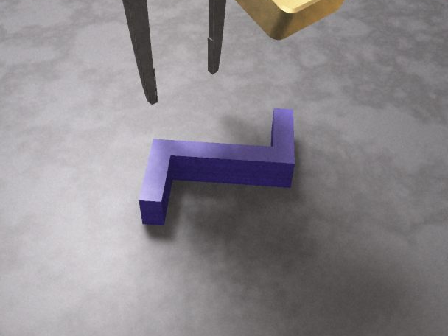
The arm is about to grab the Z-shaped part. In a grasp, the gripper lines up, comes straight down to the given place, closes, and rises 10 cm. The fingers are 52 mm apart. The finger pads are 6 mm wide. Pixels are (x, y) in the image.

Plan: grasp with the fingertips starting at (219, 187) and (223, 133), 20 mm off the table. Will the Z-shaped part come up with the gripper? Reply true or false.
true
